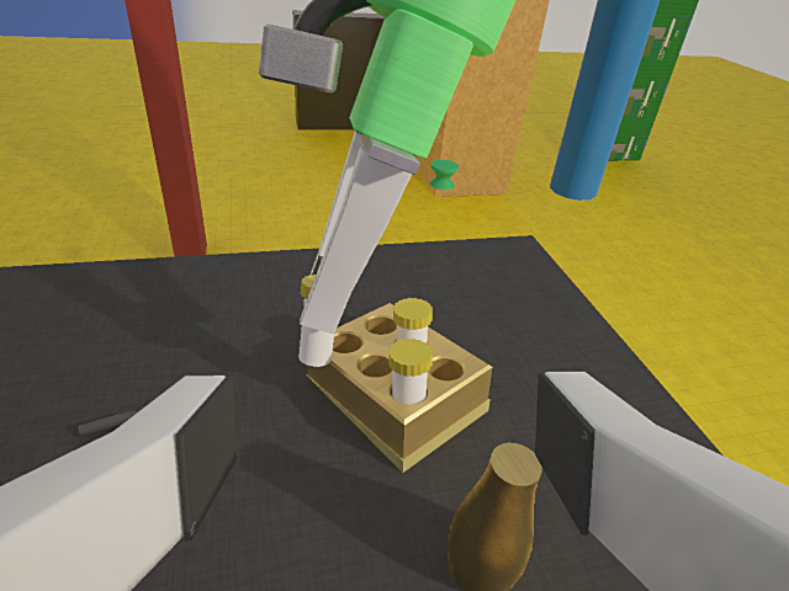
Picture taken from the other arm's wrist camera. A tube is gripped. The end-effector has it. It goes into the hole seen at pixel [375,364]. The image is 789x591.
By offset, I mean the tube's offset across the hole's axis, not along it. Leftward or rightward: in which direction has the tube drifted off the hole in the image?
Leftward

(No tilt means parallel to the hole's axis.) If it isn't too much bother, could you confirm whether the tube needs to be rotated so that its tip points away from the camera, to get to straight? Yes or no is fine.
Yes

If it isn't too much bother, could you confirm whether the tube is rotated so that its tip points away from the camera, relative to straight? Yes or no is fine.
No

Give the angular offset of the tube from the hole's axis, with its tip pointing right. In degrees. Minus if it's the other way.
-8.7

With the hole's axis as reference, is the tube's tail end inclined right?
Yes
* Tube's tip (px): [315, 359]
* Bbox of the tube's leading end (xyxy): [300, 352, 329, 366]
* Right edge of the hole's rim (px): [392, 363]
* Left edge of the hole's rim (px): [358, 365]
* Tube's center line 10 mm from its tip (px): [316, 345]
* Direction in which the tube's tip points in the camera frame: [-0.14, 0.92, 0.37]
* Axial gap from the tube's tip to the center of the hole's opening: 5.4 mm
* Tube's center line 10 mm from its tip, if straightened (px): [313, 346]
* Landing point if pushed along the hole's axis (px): [315, 366]
